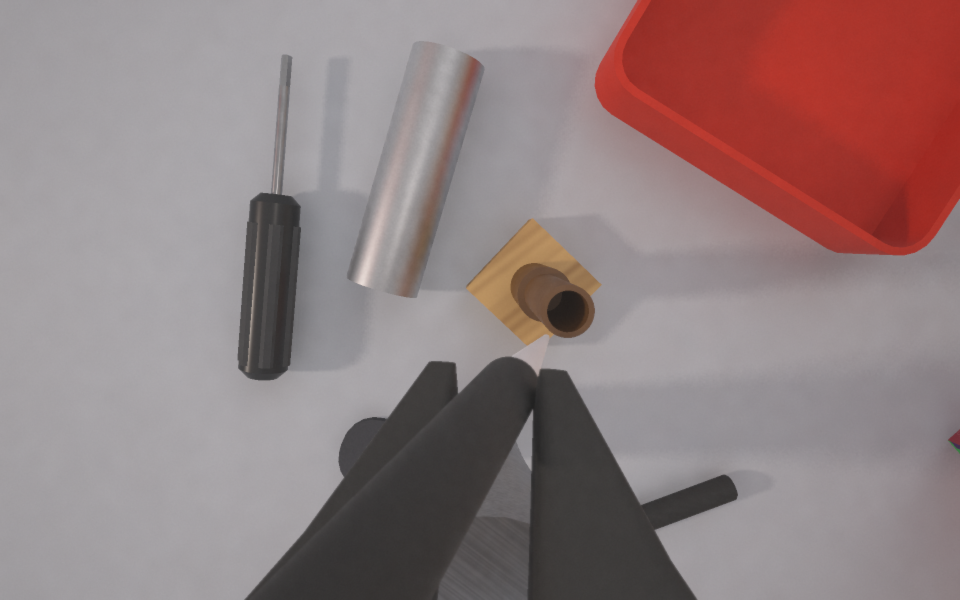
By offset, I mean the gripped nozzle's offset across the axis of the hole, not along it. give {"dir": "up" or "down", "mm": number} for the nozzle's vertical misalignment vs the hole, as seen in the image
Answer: {"dir": "down", "mm": 5.5}
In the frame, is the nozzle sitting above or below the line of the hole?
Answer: Below
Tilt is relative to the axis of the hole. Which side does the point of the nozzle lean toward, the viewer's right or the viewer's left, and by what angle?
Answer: The viewer's right, 15°
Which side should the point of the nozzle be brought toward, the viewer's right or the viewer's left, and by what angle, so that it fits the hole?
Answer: The viewer's left, 15°
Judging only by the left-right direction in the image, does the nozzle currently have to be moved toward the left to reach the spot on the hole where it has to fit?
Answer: No
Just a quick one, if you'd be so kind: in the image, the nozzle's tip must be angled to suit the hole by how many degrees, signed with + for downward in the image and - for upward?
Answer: +2°
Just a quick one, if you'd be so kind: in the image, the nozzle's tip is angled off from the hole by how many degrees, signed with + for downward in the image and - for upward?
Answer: -2°
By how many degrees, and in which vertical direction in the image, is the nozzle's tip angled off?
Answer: 2° up
